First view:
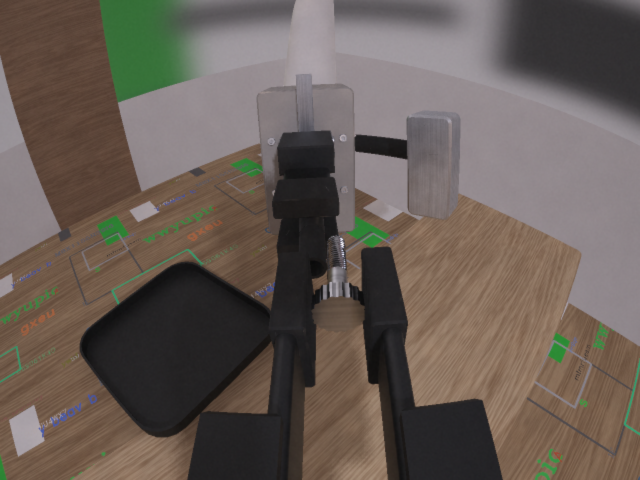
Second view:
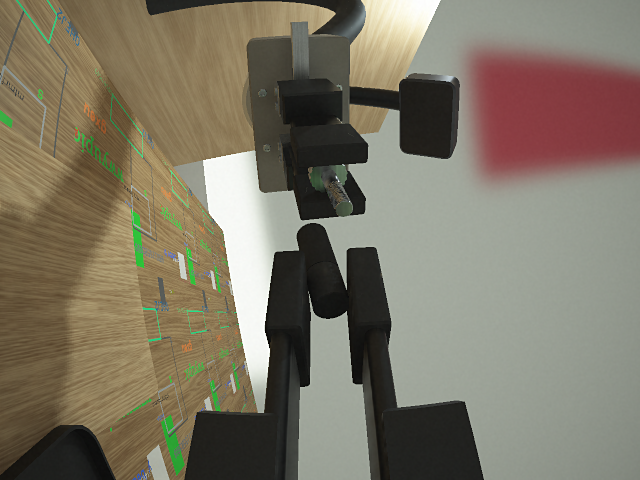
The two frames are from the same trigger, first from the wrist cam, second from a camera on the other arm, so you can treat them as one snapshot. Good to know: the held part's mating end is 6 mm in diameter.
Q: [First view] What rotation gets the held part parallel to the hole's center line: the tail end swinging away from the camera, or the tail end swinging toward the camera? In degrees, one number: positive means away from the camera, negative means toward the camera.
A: 1
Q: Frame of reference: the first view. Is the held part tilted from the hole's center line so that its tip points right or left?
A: right
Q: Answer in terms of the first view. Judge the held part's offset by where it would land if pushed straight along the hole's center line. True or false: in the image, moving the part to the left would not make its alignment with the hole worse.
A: True
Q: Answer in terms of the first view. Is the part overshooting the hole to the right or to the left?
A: right
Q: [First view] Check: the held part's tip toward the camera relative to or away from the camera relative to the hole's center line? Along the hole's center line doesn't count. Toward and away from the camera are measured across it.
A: toward
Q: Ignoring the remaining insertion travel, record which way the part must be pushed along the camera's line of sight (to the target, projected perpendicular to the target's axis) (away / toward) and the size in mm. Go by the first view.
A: Away, 11 mm
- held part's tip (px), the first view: [336, 242]
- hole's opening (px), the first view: [312, 268]
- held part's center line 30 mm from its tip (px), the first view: [338, 312]
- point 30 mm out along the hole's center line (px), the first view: [314, 339]
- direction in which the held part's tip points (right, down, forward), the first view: [0.01, -0.60, 0.80]
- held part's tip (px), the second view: [344, 209]
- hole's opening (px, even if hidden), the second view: [311, 235]
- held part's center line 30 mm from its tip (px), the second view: [326, 172]
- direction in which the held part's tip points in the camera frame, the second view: [0.17, 0.55, -0.82]
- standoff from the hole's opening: 0 mm
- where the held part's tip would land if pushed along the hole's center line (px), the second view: [344, 209]
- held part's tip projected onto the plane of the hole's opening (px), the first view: [336, 242]
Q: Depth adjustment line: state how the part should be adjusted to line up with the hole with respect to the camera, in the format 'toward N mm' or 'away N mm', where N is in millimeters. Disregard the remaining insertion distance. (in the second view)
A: away 5 mm
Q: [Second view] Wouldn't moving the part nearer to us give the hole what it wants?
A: No
